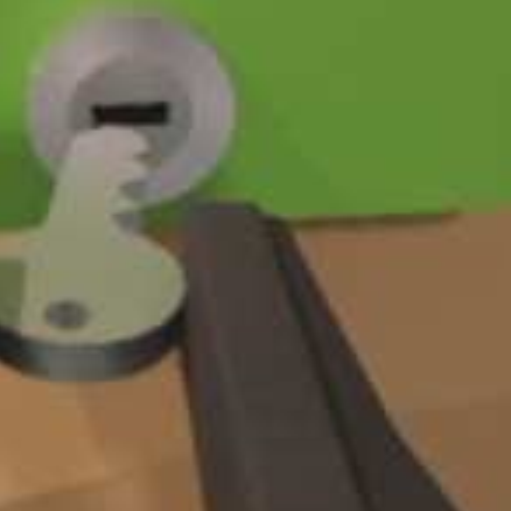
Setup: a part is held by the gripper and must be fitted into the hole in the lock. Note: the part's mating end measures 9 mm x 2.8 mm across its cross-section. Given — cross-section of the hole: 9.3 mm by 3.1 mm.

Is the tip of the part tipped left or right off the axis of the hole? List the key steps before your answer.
Tip at x=117, y=138
30 mm back along its center line: x=80, y=282
If it were straight, that would be at x=132, y=285
The difference has a component of 51.4 px left
At about 11.37 px/mm, that's 51.4 / 11.37 = 4.5 mm
Its rear end leans asin(4.5 / 30) = 9° that way, so its tip points right
So: right
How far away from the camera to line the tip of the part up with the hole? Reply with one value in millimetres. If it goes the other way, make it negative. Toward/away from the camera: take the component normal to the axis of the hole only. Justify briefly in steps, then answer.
Tip at x=117, y=138, hole at x=130, y=115
Gap along the axis ≈ 5.8 mm
Pushed straight in, it lands at x=115, y=117
Its miss has a component of 0.2 px farther from the camera
Scale that way ≈ 7.63 px/mm
Offset = 0.2 / 7.63 = 0.0 mm
So: 0.0
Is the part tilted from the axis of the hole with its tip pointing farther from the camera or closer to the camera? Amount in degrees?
1° farther
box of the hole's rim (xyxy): [91, 101, 169, 128]
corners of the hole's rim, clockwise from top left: x=91, y=105, x=169, y=101, x=169, y=124, x=92, y=128
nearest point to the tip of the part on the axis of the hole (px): x=133, y=136
